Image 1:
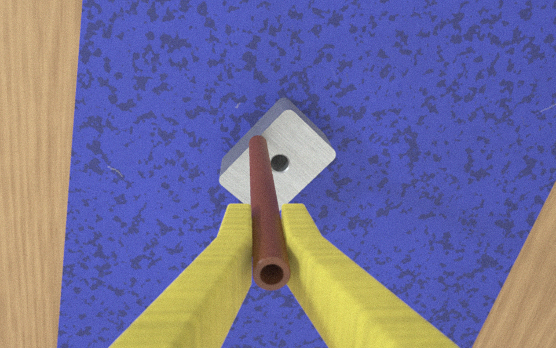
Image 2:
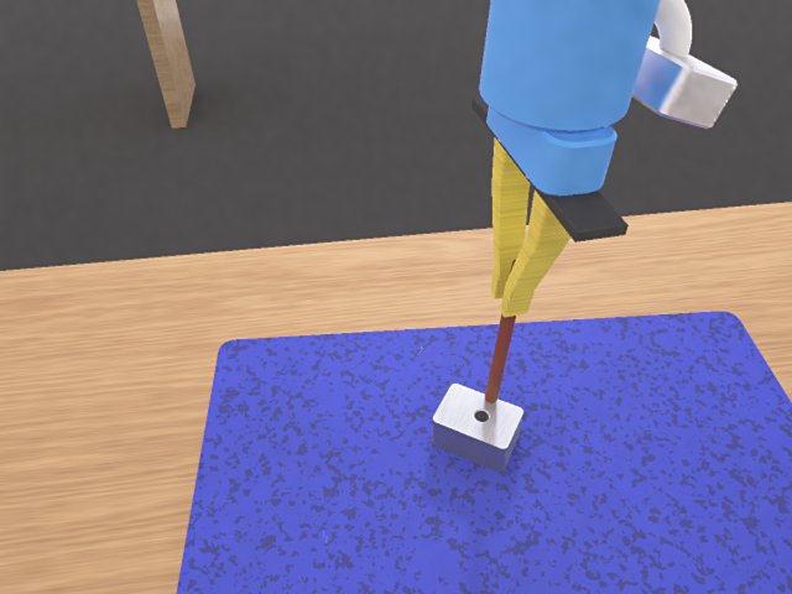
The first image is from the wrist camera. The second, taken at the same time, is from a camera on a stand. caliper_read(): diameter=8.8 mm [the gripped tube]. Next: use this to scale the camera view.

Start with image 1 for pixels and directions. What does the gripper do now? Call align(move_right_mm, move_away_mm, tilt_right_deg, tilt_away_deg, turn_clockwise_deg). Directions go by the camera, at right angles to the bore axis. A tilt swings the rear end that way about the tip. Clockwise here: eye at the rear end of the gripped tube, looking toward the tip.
align(9.1, 12.3, 0, 3, 0)
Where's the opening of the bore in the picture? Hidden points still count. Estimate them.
(279, 163)
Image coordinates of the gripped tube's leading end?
(257, 144)
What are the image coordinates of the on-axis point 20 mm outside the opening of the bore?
(283, 179)
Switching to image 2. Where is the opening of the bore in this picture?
(481, 415)
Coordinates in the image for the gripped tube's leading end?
(490, 398)
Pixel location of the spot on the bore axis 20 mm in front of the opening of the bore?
(484, 396)
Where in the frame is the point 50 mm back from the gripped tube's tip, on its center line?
(502, 346)
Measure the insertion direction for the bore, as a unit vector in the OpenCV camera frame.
[0.02, 0.73, 0.69]
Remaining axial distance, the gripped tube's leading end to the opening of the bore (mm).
0.9 mm
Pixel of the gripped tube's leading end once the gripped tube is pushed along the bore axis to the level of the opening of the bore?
(490, 398)
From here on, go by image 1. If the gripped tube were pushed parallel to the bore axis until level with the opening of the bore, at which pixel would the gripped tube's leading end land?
(257, 143)
